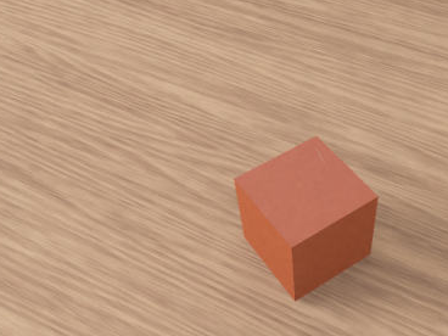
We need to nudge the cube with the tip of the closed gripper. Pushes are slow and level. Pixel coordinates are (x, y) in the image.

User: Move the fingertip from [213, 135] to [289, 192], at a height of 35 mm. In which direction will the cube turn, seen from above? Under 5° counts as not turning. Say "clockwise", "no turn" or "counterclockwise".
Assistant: no turn
